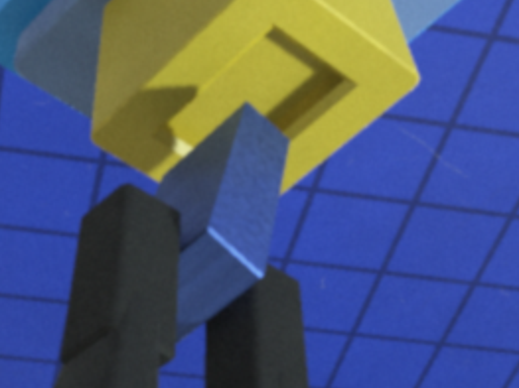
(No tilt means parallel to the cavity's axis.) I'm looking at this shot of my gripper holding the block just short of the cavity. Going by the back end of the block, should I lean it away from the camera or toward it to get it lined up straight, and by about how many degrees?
Away from the camera, 14°
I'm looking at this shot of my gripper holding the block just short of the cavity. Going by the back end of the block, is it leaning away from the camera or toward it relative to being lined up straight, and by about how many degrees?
Toward the camera, 14°
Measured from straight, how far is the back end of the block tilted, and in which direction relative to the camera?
14°, toward the camera
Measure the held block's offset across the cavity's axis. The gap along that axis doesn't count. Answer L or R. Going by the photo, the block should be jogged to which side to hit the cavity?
R
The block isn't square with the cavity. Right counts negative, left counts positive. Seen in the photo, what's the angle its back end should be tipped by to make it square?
-11°
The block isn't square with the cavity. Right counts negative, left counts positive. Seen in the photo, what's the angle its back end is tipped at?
11°
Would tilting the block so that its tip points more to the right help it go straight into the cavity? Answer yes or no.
no
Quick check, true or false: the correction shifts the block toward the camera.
True
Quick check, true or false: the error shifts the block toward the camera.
False
